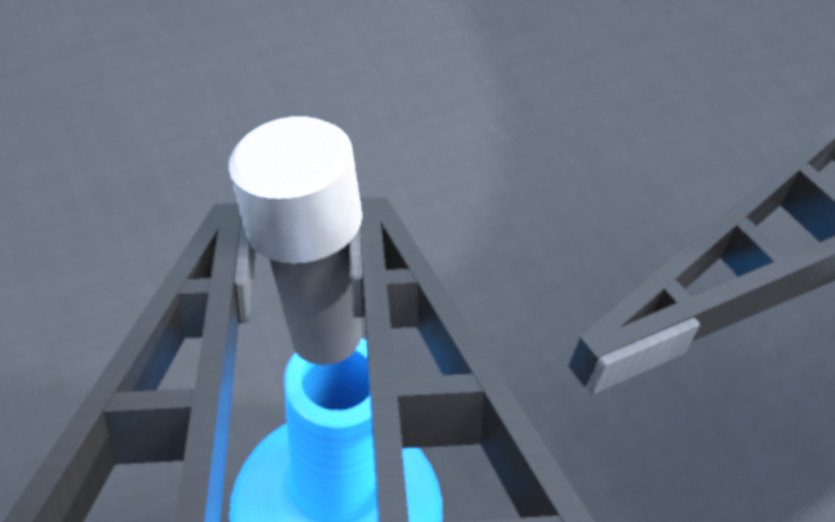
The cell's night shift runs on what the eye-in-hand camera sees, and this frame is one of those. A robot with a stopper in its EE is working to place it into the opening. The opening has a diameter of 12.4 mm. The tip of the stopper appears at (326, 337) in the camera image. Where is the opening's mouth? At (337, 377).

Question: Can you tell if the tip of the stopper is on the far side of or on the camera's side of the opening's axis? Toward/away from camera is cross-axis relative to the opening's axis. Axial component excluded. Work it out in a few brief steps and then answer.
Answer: Leading end at (326, 337), opening at (337, 377)
Gap along the axis ≈ 16.8 mm
Pushed straight in, it lands at (327, 394)
Its miss has a component of 16.5 px towards the camera
Scale that way ≈ 5.32 px/mm
Offset = 16.5 / 5.32 = 3.1 mm
So: camera's side
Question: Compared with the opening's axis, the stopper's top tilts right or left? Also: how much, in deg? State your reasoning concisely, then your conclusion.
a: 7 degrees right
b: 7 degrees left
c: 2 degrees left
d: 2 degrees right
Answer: Leading end at (326, 337)
30 mm back along its center line: (297, 191)
If it were straight, that would be at (326, 210)
The difference has a component of 29.5 px left
At about 7.52 px/mm, that's 29.5 / 7.52 = 3.9 mm
Its top leans asin(3.9 / 30) = 7° that way, so its leading end points right
So: b
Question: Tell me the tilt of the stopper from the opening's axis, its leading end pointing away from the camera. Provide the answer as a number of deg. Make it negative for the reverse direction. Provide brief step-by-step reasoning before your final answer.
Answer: If it were straight, the stopper would be seen about 33° from end-on
It's seen about 41° from end-on
Its top leans 41 - 33 = 8° away from the camera, so its leading end points towards the camera
So: -8
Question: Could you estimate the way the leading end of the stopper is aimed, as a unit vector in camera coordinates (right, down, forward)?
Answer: [0.09, 0.77, 0.63]
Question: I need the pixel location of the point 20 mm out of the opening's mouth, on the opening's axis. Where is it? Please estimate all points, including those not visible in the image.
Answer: (338, 308)
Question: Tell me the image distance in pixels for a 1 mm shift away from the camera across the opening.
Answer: 5.3
